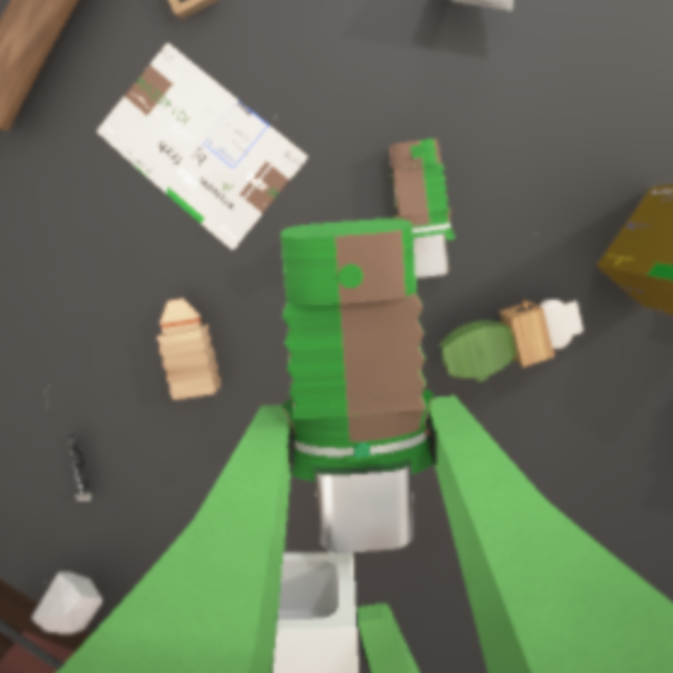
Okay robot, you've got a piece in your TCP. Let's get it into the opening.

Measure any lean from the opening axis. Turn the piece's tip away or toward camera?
away
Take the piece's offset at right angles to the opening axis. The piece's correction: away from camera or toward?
Toward the camera.
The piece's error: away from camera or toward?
Away from the camera.
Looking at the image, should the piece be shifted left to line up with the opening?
Yes
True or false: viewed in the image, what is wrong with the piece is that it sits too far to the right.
True
